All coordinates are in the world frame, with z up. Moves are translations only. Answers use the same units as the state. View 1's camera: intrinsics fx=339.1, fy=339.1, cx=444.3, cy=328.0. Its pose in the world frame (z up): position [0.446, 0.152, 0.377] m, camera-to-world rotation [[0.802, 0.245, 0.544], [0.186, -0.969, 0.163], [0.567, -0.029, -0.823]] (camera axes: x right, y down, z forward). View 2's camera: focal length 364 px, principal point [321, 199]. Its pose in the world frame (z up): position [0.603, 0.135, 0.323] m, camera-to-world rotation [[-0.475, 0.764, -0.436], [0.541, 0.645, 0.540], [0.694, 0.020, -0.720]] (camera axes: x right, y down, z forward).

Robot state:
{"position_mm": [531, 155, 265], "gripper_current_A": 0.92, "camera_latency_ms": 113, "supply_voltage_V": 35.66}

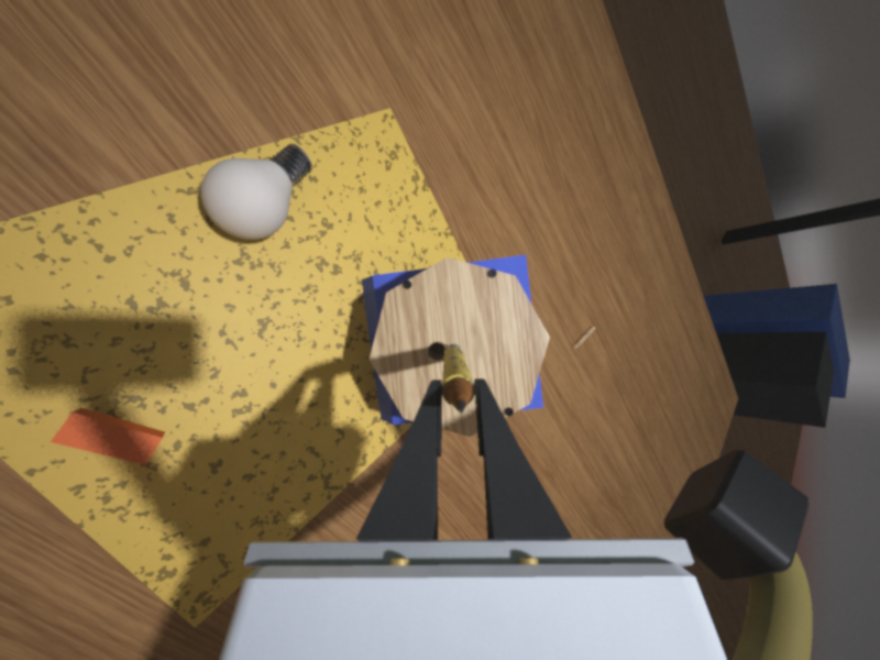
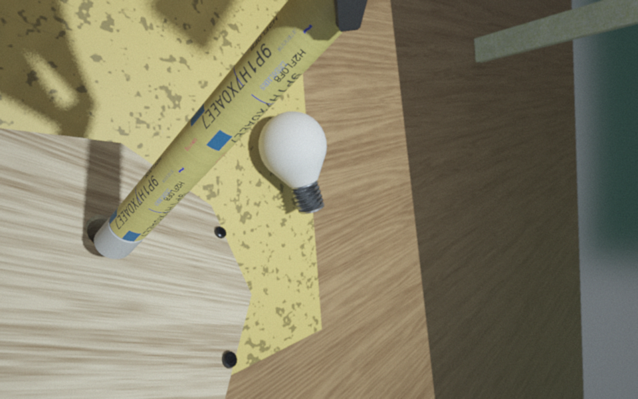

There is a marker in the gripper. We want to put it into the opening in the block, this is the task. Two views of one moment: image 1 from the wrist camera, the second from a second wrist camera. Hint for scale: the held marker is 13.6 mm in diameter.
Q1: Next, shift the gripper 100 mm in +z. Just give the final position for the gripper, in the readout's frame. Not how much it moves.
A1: [531, 155, 365]

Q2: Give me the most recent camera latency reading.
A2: 113 ms
